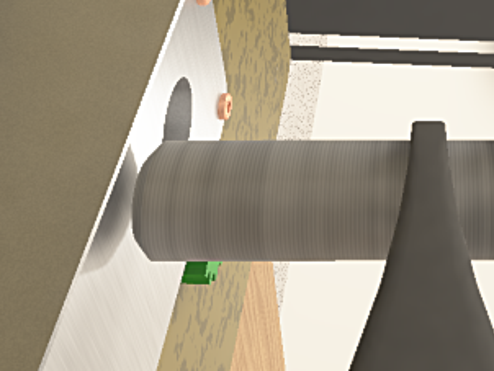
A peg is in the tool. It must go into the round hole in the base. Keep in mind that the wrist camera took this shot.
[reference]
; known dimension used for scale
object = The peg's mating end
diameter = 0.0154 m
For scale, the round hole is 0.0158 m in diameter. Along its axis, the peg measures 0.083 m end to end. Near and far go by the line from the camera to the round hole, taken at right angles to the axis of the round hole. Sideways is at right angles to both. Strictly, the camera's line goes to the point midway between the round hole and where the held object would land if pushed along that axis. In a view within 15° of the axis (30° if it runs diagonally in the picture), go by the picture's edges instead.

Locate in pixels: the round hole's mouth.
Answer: [178, 126]
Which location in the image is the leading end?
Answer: [146, 199]
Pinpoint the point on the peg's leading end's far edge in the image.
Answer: [160, 197]
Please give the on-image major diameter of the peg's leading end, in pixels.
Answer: 90
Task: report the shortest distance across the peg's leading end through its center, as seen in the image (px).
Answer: 27
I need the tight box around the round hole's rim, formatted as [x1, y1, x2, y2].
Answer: [162, 77, 192, 178]
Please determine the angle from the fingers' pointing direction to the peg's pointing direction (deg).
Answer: 90.2
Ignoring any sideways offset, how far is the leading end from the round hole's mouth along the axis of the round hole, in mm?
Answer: 2.1 mm
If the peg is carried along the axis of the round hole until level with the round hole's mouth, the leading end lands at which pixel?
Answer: [131, 198]
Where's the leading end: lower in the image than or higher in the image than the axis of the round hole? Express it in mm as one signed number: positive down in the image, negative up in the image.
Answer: +10.3
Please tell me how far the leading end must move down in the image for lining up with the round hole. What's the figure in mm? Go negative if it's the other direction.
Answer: -10.3
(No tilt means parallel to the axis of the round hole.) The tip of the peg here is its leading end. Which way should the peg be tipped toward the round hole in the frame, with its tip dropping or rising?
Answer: rising
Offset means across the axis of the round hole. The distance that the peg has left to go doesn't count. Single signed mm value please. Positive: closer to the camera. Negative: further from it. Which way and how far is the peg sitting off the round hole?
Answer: 17.4
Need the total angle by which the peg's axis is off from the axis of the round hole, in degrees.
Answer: 2.6
